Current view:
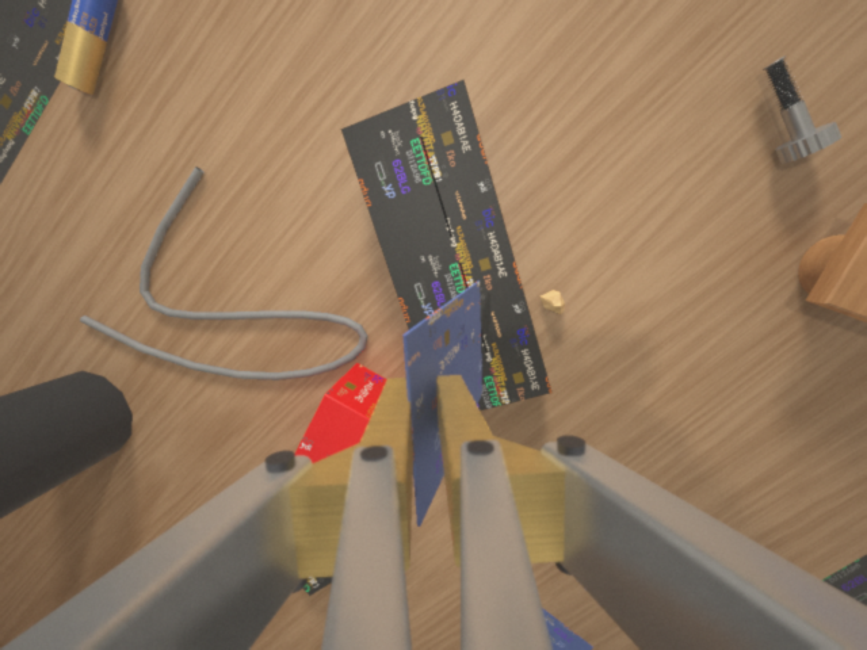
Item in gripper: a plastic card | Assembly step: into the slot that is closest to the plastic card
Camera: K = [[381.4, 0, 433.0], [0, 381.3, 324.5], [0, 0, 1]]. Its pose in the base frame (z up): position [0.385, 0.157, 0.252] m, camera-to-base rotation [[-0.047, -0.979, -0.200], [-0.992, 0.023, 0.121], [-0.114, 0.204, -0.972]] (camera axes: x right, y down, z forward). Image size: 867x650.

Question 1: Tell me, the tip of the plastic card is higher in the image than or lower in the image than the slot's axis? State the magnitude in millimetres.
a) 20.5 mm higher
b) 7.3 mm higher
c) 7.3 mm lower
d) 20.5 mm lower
c
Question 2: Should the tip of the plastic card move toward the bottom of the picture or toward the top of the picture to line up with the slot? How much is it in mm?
up, 7.3 mm
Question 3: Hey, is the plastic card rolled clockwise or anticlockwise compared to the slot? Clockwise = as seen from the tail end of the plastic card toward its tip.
clockwise
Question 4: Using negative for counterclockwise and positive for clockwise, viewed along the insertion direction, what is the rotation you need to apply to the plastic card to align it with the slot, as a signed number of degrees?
-15.6°
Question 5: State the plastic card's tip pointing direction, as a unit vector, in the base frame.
[0.05, -0.20, -0.98]
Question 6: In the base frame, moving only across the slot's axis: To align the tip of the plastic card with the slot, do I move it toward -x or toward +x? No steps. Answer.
+x
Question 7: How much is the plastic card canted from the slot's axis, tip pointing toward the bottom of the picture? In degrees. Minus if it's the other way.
-3.5
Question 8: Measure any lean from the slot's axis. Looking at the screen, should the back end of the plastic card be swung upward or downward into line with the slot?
upward
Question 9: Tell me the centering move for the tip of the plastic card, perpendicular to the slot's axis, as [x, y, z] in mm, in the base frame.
[7.4, 3.2, 0.0]
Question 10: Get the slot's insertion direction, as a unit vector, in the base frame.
[0.00, 0.00, -1.00]
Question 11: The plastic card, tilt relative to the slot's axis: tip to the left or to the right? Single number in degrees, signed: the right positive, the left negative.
11.6
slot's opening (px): (473,308)
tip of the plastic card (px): (480,339)
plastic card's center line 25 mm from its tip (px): (467,357)
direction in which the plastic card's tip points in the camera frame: [0.31, -0.25, 0.92]
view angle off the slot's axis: 9.3°
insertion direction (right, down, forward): [0.11, -0.20, 0.97]
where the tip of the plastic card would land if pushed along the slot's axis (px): (479,321)
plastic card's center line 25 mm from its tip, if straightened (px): (480,354)
